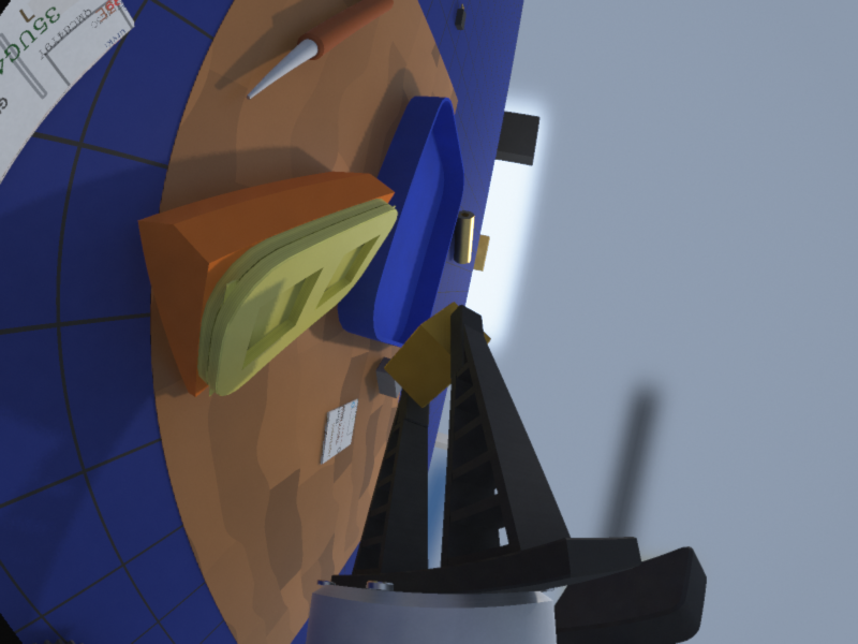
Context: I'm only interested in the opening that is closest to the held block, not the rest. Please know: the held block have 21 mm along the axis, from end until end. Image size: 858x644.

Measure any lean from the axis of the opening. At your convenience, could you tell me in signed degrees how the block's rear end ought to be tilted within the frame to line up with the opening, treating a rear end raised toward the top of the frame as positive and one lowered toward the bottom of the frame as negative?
+7°

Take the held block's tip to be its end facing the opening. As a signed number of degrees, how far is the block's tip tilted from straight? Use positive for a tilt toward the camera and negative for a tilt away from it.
-10°

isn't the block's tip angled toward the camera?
no

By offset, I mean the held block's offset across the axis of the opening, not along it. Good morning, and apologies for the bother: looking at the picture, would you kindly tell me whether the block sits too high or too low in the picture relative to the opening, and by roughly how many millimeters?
Too low, by 1.6 mm
